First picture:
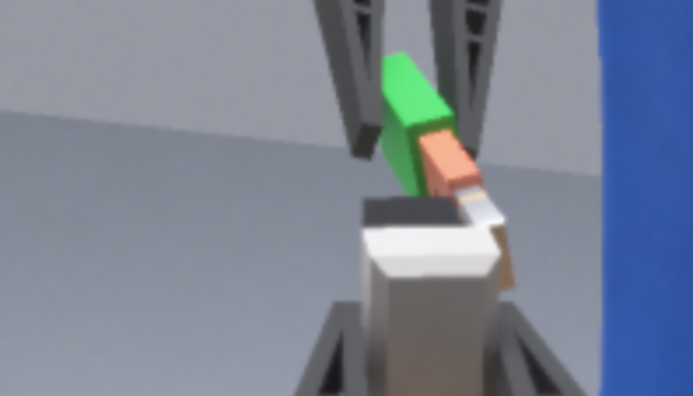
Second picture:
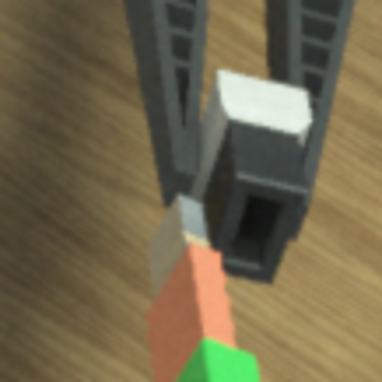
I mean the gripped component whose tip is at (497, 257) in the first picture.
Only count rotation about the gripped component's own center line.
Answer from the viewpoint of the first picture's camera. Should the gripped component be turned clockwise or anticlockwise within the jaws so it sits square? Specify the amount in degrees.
clockwise, 27°

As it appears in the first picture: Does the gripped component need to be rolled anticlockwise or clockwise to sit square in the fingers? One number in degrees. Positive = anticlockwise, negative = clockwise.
-27
